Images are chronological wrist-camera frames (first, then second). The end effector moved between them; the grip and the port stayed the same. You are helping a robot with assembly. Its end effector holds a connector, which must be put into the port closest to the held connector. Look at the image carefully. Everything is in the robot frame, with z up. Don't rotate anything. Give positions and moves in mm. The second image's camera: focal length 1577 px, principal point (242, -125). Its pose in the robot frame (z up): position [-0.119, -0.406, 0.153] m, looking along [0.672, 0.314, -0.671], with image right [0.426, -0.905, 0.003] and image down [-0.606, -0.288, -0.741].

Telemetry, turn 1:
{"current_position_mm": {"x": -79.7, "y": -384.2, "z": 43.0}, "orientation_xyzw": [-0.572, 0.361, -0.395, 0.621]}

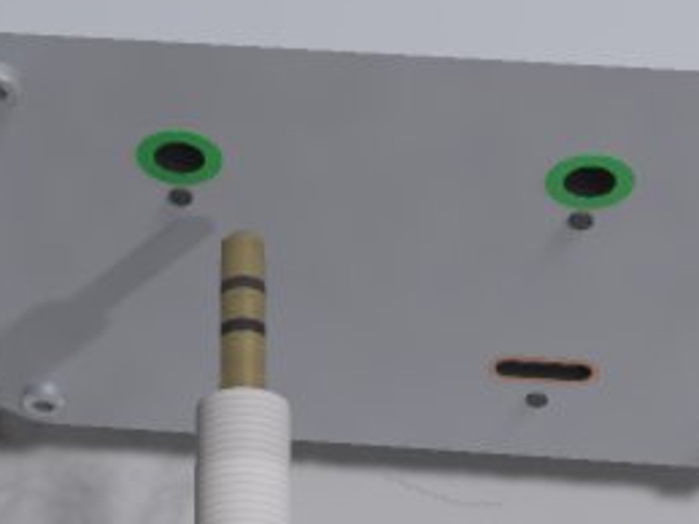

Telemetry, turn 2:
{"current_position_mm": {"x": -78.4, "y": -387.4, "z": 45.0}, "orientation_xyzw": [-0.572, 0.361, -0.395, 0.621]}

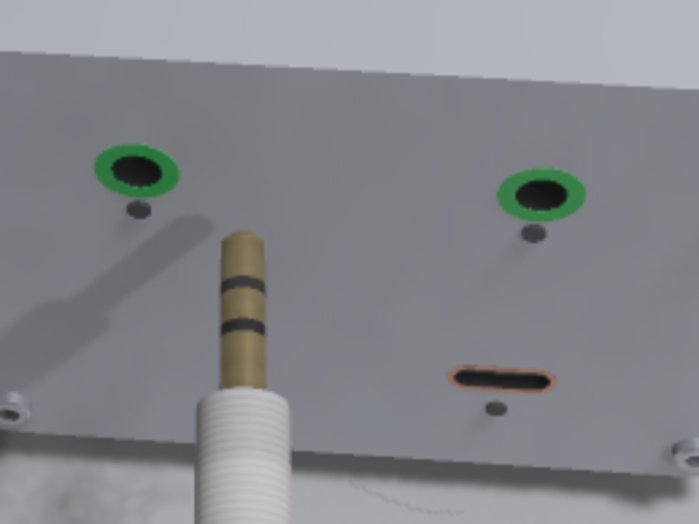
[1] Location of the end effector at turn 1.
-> {"x": -79.7, "y": -384.2, "z": 43.0}
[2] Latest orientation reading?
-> [-0.572, 0.361, -0.395, 0.621]
